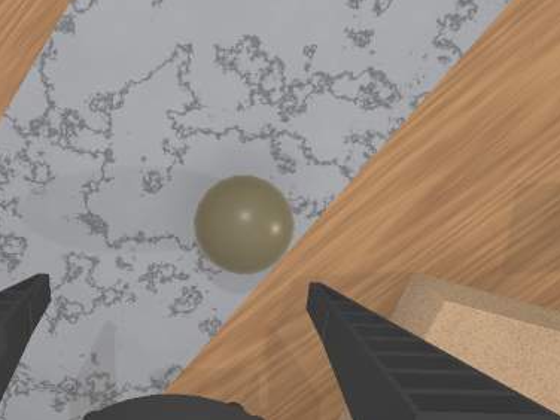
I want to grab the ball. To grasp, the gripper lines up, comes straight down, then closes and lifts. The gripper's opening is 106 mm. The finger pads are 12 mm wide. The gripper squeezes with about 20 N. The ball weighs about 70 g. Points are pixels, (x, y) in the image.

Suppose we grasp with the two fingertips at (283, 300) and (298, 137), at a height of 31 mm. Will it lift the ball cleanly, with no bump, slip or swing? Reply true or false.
false
